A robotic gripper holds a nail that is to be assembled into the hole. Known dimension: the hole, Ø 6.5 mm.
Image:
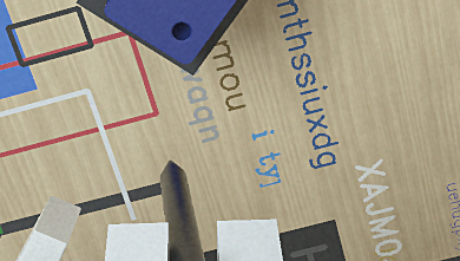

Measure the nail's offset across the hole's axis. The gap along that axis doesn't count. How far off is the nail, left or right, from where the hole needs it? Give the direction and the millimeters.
2.7 mm left
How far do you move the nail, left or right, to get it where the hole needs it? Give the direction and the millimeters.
2.7 mm right
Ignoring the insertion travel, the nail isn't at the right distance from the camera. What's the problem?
It's too far from the camera.
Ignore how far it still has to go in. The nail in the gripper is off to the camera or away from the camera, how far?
Away from the camera, 1.7 mm.
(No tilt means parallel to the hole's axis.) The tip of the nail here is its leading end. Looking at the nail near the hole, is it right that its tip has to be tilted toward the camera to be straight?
Yes
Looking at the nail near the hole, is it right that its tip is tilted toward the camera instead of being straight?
No
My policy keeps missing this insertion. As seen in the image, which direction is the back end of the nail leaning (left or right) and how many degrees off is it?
Right, 5 degrees
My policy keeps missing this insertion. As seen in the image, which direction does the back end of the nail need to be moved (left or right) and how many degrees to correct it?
Left, 5 degrees
